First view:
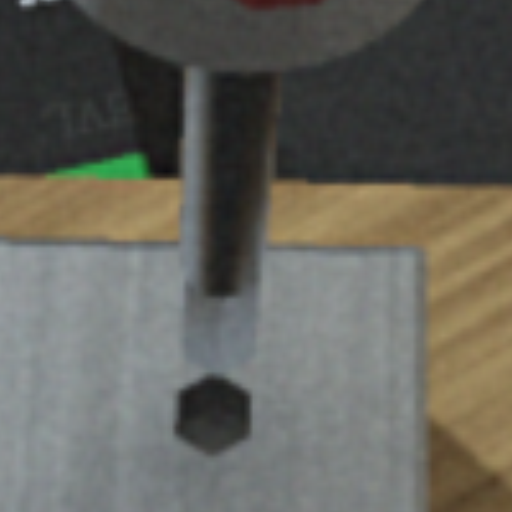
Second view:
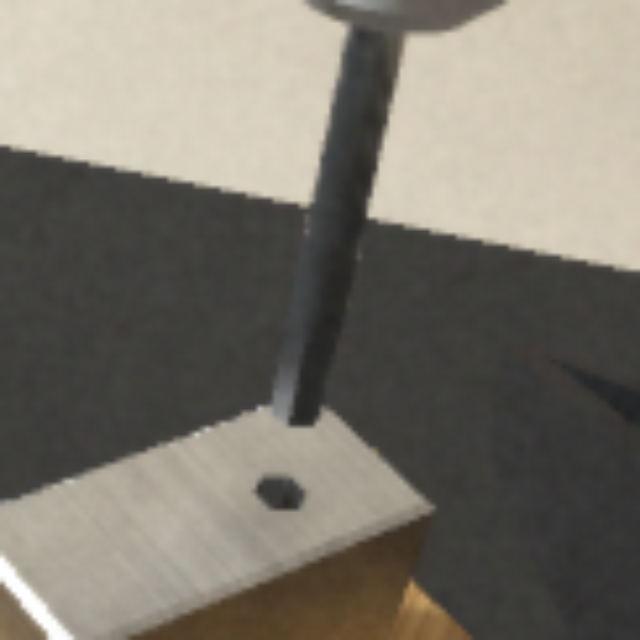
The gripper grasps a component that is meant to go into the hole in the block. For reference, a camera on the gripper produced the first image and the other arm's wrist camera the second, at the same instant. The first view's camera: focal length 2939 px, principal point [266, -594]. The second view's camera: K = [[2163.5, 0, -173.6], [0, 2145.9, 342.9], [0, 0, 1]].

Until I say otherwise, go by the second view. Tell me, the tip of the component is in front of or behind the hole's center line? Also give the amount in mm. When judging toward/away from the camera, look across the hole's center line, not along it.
Behind, 1.2 mm

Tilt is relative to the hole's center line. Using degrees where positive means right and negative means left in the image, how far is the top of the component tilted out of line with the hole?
-3°

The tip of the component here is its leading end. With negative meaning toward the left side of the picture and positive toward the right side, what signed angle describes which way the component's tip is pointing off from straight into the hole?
+3°

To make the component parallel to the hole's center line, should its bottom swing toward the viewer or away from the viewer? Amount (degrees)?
Away, 6°

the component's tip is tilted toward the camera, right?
yes

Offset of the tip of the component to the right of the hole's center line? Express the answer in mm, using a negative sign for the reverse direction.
-0.8

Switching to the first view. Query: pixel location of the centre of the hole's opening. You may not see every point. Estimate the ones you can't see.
[213, 414]

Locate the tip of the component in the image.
[217, 339]

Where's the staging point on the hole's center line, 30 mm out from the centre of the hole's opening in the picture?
[199, 224]

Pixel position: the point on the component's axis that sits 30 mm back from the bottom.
[233, 70]

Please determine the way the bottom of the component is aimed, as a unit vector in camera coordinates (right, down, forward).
[-0.04, 0.70, 0.71]

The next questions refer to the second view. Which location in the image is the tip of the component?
[295, 415]

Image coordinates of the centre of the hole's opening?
[280, 492]

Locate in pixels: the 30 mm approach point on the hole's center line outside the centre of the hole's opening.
[351, 254]

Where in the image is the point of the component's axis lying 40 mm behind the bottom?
[375, 37]

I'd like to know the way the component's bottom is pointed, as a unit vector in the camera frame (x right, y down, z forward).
[-0.05, 0.83, 0.55]

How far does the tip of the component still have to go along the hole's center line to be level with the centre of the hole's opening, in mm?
9.1 mm

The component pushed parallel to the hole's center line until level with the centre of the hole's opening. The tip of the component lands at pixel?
[275, 482]

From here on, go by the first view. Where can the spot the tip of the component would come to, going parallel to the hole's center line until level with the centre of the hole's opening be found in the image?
[221, 392]
